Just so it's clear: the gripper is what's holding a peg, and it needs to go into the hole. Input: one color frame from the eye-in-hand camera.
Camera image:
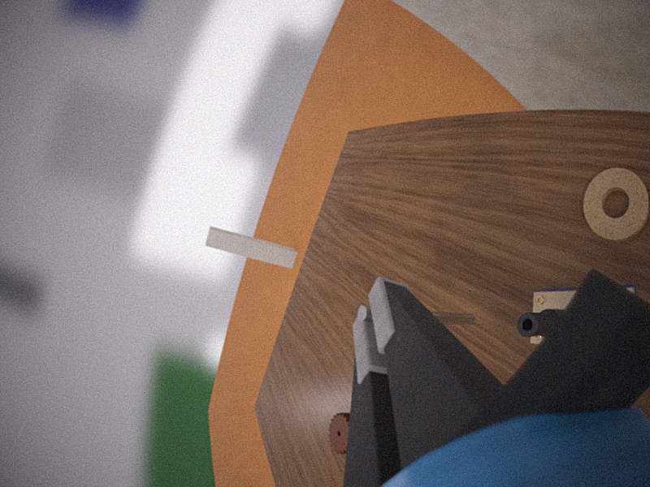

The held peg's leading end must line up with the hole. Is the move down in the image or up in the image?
down
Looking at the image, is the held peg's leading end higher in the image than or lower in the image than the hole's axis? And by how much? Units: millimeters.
higher, 3 mm
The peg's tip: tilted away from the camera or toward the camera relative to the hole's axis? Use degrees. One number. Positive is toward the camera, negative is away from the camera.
-1
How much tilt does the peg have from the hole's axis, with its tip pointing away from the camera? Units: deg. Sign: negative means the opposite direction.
1
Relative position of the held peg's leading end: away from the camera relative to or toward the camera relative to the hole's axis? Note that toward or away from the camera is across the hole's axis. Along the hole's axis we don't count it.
away
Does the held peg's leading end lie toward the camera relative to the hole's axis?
no
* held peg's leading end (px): (470, 319)
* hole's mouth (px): (527, 324)
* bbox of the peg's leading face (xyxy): [466, 313, 475, 324]
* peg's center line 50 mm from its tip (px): (369, 313)
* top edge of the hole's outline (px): (527, 318)
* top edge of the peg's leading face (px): (471, 313)
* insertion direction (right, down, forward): [0.89, 0.16, 0.43]
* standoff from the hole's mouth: 44 mm
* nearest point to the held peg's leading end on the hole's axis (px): (478, 327)
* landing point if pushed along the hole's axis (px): (520, 318)
